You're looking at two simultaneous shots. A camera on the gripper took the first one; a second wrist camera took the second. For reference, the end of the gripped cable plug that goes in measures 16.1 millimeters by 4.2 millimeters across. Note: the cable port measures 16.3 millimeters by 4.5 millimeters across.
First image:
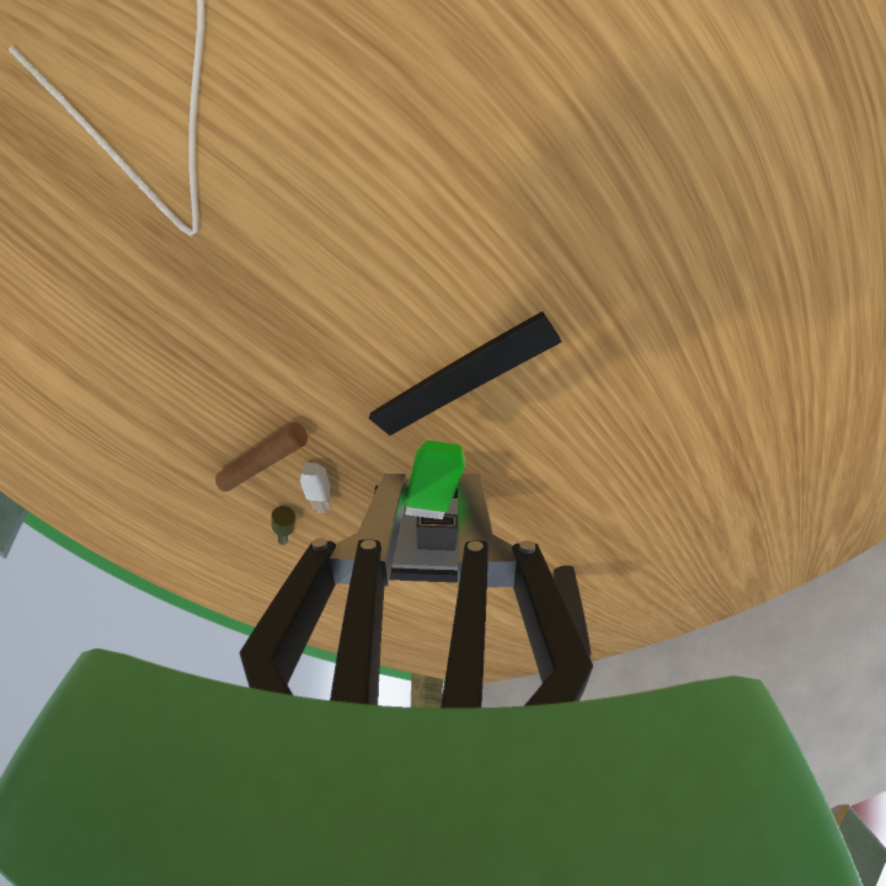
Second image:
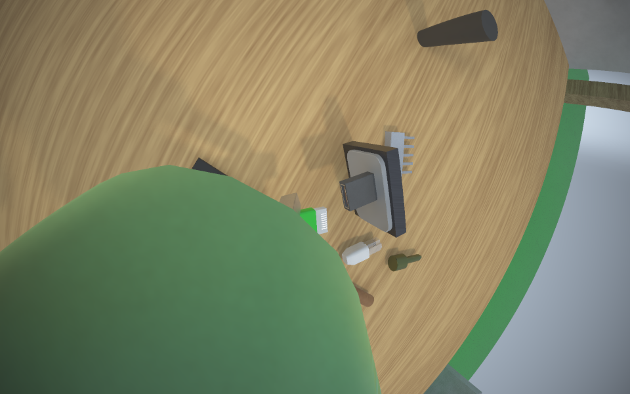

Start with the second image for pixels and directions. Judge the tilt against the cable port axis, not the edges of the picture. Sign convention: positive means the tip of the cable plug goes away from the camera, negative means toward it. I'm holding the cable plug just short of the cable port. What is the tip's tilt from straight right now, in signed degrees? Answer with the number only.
4

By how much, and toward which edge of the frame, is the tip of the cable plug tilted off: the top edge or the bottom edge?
8° toward the bottom edge

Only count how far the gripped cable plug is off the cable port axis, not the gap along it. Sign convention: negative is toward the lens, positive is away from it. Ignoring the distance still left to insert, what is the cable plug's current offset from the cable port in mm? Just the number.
-5.7

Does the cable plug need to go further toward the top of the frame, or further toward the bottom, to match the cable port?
Further toward the top
